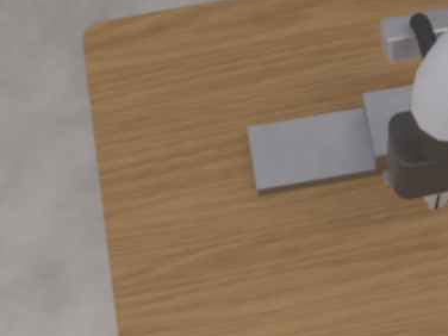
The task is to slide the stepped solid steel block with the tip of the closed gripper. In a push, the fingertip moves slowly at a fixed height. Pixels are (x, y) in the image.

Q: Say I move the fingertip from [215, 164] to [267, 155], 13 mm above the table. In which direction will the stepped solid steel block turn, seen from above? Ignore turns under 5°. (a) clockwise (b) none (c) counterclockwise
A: b
